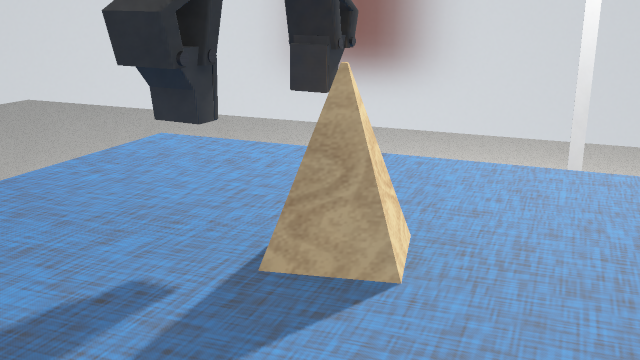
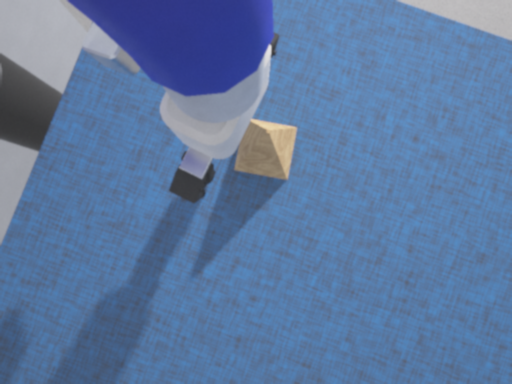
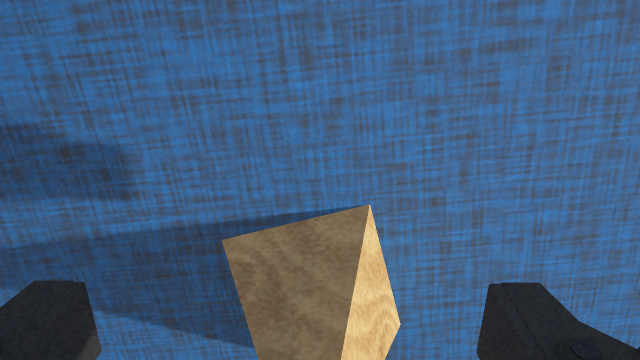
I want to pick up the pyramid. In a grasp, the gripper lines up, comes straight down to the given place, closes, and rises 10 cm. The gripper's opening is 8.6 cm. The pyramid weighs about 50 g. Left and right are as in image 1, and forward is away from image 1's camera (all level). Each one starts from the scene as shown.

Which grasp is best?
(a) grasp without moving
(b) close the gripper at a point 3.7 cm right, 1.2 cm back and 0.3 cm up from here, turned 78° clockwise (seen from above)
(b)

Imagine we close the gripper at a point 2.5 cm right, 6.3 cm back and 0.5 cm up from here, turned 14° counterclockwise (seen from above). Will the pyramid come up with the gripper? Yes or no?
No

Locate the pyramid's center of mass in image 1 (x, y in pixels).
(341, 204)

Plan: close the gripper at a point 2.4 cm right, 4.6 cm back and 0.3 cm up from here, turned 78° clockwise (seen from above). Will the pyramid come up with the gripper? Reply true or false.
false

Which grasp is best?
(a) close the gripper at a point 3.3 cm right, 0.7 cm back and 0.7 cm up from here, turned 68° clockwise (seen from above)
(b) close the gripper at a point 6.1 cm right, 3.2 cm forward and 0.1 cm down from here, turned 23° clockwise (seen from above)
(a)

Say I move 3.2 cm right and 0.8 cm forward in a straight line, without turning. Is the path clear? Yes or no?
Yes

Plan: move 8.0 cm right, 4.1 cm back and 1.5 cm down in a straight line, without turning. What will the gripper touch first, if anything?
Nothing

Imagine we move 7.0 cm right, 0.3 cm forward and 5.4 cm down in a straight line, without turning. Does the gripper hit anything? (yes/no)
yes
